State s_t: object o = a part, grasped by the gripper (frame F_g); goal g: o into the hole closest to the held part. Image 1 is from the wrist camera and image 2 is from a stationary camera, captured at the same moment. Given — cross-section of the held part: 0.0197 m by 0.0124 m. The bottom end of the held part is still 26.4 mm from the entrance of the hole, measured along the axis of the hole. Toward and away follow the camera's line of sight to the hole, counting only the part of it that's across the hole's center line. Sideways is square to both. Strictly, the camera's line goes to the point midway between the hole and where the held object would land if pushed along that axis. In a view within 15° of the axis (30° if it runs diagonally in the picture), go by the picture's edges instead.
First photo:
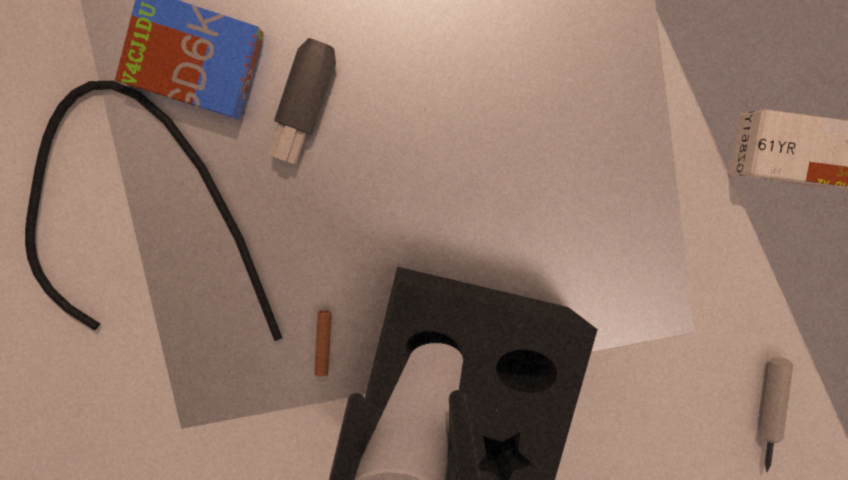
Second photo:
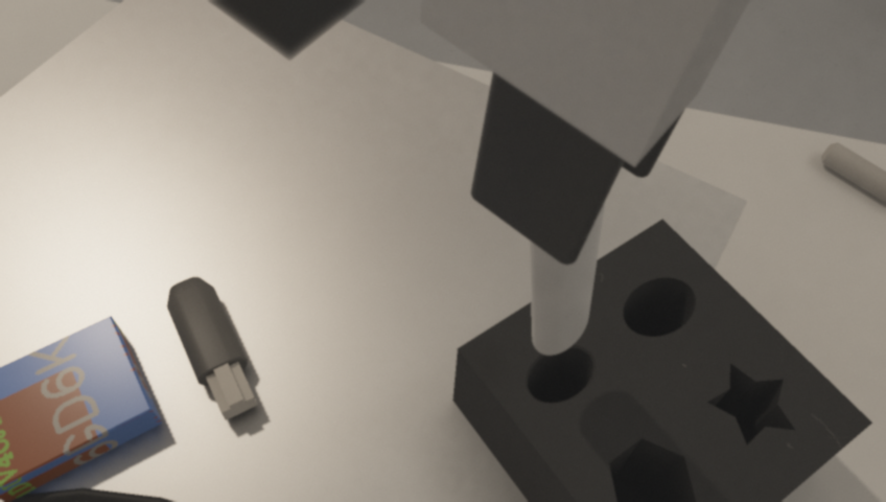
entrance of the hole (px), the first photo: [433, 350]
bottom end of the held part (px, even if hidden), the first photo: [436, 359]
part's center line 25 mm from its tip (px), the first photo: [429, 380]
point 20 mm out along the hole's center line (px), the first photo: [436, 365]
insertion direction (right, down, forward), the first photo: [-0.06, -0.11, 0.99]
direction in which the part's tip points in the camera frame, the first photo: [0.10, -0.08, 0.99]
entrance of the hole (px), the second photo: [561, 373]
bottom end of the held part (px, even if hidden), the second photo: [560, 325]
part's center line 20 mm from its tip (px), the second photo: [562, 295]
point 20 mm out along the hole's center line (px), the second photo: [572, 344]
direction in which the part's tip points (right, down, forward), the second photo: [0.11, 0.46, 0.88]
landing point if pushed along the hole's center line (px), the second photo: [547, 366]
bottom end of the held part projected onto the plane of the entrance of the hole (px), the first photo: [431, 339]
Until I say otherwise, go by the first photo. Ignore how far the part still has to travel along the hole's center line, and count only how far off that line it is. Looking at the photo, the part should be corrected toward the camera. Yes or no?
No
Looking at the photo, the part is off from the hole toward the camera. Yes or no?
Yes
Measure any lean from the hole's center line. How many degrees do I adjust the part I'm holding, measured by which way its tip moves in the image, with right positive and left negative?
-8.5°
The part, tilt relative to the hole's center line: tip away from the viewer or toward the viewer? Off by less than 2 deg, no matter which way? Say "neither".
away
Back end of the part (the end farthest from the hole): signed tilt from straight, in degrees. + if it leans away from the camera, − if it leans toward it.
-4.4°
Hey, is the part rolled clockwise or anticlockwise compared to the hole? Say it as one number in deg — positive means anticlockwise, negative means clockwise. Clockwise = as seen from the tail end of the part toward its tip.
15.5
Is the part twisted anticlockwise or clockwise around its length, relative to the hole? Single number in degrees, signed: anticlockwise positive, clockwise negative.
15.5
